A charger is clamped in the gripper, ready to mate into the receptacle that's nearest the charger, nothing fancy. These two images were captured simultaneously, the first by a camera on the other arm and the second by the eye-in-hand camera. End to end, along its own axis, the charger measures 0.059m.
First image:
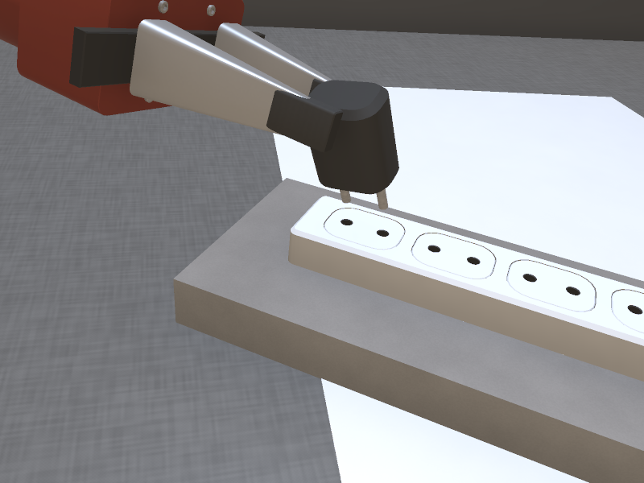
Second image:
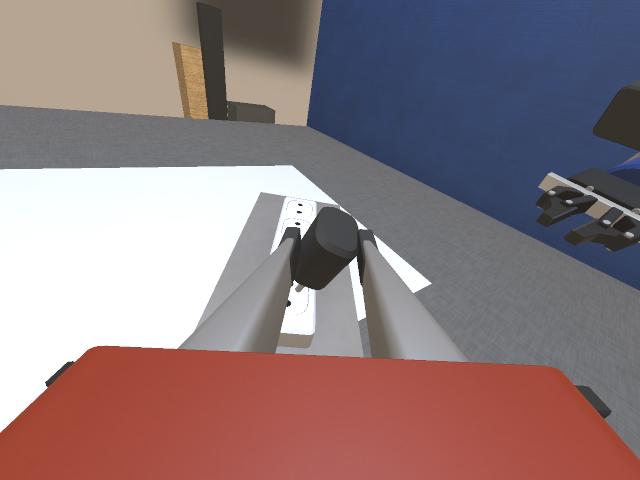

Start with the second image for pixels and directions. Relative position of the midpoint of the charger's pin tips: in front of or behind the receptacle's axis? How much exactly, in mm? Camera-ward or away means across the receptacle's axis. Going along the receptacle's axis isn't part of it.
0 mm
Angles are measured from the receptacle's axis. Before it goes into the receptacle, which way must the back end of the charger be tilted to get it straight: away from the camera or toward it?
The back end must be tilted 12° away from the camera.
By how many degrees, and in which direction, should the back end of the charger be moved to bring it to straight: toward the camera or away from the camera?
12°, away from the camera
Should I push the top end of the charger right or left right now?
Left
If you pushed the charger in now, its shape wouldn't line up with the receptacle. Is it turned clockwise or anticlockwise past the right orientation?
It's turned clockwise past it.
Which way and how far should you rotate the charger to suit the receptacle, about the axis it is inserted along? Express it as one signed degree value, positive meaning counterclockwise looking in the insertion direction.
+4°
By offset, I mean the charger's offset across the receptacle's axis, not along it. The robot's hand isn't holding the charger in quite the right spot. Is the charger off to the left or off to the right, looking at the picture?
It's off to the right.
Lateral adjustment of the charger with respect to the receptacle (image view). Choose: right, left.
Left
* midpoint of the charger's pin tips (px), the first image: (364, 204)
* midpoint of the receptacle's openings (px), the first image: (364, 227)
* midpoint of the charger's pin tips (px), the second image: (300, 278)
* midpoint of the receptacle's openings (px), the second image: (288, 293)
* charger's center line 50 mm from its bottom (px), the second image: (333, 237)
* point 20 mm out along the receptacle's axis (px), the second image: (290, 274)
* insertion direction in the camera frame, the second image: [-0.19, 0.77, 0.60]
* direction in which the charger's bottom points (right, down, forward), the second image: [-0.46, 0.56, 0.69]
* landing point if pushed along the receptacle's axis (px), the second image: (297, 294)
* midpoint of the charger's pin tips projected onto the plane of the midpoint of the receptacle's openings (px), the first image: (360, 234)
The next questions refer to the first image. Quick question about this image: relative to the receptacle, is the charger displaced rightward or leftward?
It's displaced leftward.
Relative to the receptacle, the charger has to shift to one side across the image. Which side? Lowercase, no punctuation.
right
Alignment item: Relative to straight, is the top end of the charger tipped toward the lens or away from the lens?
The top end is tipped 13° toward the lens.
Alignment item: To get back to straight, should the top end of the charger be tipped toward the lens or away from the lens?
The top end should be tipped 13° away from the lens.
